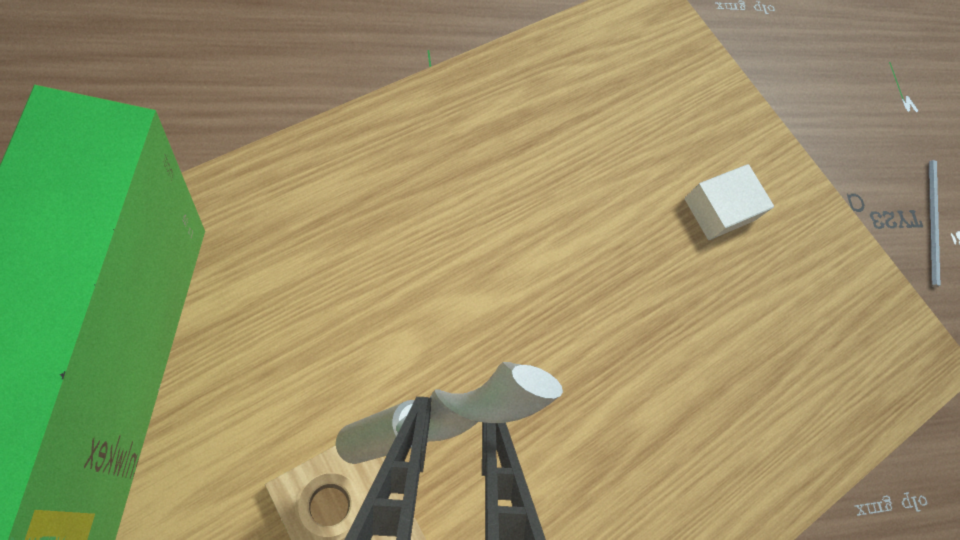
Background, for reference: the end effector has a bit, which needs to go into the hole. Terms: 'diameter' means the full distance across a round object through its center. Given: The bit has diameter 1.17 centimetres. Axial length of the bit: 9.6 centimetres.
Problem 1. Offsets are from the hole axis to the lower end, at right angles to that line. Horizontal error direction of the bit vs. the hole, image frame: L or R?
R
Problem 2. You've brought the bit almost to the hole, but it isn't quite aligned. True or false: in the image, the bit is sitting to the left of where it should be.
False
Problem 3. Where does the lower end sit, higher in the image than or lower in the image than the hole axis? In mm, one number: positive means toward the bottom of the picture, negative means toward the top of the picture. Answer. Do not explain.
-16.8
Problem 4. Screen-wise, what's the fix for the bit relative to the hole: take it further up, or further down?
Take it further down on the screen.
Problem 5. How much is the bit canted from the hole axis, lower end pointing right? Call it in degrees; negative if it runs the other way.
-19
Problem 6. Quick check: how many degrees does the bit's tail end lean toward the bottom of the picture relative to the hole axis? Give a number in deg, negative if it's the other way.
-1
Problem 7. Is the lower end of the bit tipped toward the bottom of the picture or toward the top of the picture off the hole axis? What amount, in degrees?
down, 1°
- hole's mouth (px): (329, 504)
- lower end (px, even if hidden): (353, 443)
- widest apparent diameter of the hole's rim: 43 px
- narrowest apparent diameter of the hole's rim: 40 px
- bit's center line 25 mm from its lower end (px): (387, 432)
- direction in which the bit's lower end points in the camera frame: [-0.51, 0.32, 0.80]
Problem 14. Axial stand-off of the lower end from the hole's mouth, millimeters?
Unclear from nearly end-on: about 3 to 27 mm. A side view would help.
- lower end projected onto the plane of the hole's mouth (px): (352, 448)
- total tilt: 19°
